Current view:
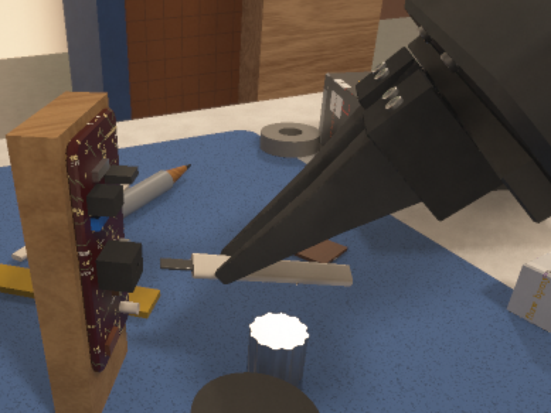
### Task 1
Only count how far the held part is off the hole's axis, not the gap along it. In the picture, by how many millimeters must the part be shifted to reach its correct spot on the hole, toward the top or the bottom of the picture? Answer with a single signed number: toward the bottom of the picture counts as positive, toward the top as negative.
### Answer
+2.0 mm

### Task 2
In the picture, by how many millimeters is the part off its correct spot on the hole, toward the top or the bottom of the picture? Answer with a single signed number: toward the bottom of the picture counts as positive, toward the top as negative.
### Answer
-2.0 mm

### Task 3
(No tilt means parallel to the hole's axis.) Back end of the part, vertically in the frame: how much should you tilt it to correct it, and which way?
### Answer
1.9°, down

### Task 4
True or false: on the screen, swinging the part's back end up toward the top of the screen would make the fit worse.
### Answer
True

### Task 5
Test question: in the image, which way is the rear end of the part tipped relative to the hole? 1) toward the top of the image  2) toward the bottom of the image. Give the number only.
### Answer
1

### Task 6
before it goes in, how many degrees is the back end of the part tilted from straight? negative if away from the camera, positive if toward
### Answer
-20.6°

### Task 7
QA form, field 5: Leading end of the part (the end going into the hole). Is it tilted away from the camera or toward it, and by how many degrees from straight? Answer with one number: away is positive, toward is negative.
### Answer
-20.6°

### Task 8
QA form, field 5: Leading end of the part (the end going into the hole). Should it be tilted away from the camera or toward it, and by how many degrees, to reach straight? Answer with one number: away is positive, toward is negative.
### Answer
20.6°
